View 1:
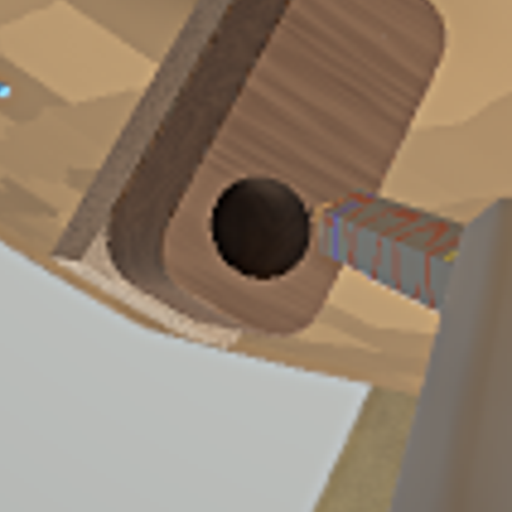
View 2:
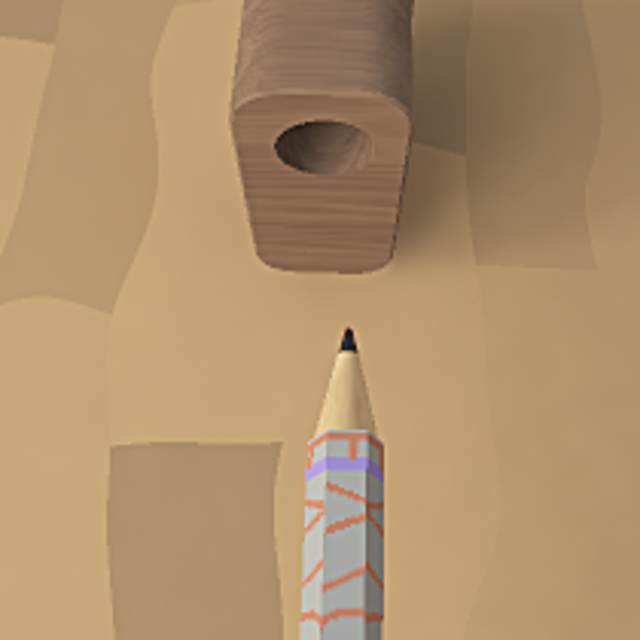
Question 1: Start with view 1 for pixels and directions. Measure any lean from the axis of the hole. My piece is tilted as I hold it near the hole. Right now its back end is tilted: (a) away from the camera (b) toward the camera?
b

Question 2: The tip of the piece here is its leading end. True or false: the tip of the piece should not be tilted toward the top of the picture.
True

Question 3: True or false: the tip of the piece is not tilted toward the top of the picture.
False

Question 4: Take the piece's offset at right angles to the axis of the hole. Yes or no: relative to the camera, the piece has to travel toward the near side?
No

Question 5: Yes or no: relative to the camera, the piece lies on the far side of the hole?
No

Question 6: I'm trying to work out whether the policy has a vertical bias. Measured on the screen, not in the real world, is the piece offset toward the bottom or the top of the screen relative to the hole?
Top

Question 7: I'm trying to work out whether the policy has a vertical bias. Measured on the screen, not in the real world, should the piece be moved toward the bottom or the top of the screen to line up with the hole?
Bottom

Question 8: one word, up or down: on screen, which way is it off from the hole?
up
